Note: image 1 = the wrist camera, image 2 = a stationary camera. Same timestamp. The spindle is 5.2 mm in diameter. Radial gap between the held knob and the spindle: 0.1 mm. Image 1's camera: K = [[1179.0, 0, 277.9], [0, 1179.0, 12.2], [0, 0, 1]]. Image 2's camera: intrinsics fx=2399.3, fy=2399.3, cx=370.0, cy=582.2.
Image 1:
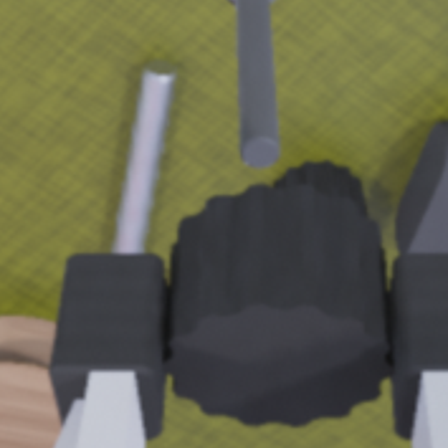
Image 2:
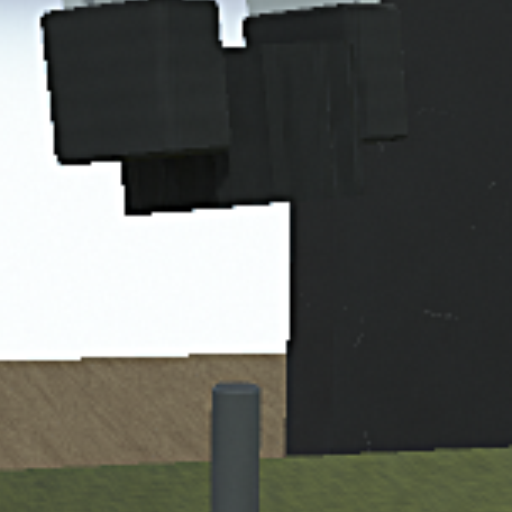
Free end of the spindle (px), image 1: [260, 154]
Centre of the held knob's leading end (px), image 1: [278, 250]
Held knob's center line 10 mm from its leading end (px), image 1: [278, 326]
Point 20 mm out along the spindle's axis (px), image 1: [265, 267]
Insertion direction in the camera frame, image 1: [-0.04, -0.55, 0.83]
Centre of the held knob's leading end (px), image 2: [246, 205]
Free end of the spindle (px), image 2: [236, 386]
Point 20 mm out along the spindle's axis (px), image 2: [239, 195]
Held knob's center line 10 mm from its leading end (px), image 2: [236, 106]
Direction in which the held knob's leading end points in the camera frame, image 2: [0.09, 0.98, 0.17]
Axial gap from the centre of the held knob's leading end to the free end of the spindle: 19 mm
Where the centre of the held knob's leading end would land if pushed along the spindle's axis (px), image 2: [242, 390]
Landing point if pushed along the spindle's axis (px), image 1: [271, 143]

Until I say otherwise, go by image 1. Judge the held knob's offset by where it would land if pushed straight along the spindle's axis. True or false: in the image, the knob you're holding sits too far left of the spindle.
False

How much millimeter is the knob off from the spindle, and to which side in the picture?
2 mm to the right

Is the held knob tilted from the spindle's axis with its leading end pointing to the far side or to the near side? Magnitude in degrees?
Near side, 9°

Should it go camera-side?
No.

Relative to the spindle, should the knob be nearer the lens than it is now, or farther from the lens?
Farther

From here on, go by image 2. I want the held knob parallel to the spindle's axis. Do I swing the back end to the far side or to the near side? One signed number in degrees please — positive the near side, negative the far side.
7

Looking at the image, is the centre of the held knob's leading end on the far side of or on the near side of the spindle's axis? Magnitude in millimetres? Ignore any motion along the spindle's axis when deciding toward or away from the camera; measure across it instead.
Near side, 2 mm

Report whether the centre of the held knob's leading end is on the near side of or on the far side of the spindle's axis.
Near side
